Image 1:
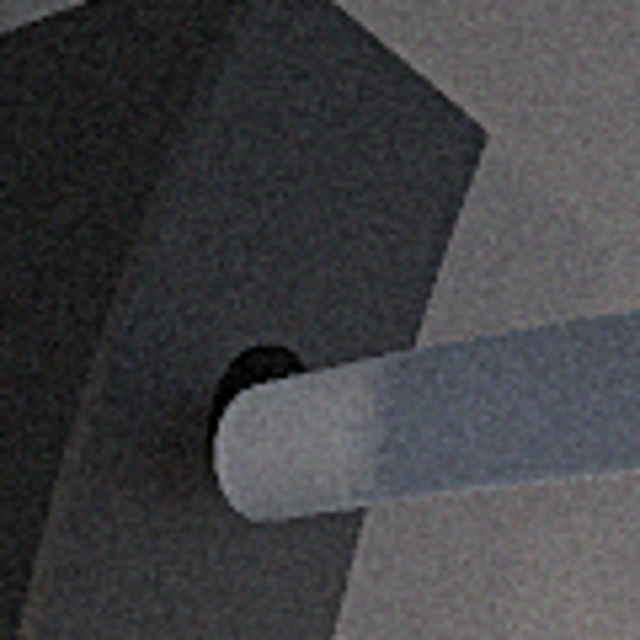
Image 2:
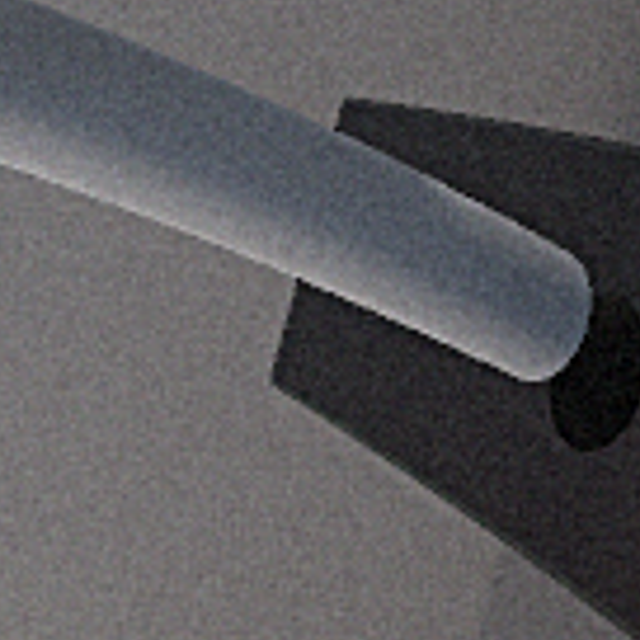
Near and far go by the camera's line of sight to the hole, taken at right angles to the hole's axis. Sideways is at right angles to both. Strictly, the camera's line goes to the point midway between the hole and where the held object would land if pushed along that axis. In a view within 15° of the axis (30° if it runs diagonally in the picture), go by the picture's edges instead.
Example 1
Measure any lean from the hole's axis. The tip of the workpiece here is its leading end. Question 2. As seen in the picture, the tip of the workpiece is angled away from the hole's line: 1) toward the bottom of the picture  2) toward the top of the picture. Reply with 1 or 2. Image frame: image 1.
1
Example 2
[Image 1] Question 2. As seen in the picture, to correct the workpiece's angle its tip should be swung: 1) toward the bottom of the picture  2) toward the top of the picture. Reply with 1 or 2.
2
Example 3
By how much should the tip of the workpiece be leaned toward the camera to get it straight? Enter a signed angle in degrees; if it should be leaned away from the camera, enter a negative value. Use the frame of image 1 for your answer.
3°
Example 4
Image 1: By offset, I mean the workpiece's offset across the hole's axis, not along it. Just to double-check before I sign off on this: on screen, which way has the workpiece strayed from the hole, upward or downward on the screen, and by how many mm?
Downward, 3 mm
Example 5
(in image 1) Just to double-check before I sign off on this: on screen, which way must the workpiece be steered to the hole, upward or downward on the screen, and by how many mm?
Upward, 3 mm
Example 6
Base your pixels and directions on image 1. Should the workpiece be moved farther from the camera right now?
Yes
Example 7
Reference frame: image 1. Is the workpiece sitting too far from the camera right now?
No
